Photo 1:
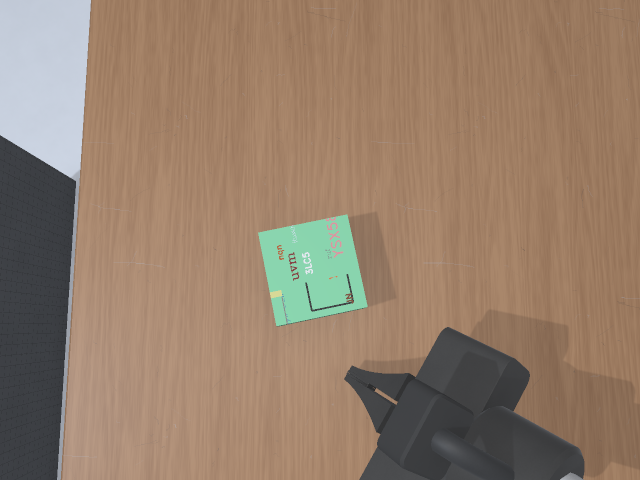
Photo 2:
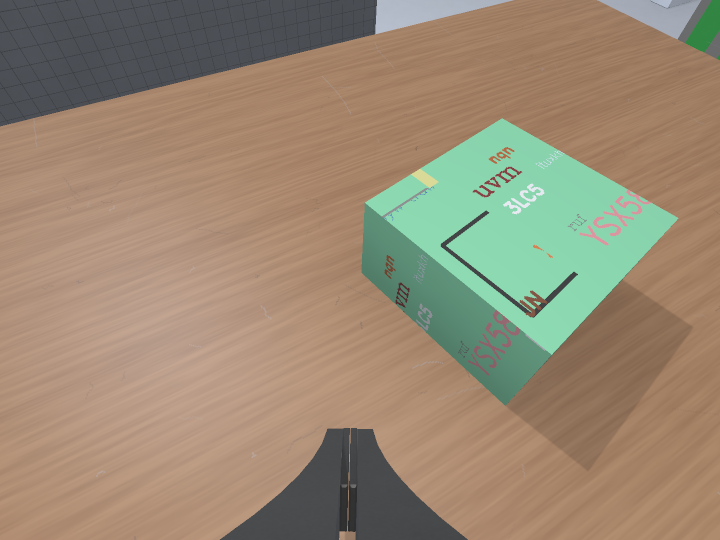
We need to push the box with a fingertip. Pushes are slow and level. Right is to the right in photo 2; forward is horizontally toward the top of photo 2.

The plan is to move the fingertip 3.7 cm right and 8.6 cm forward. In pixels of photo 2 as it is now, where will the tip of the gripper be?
(444, 223)

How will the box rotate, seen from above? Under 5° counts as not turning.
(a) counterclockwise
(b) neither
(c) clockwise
c
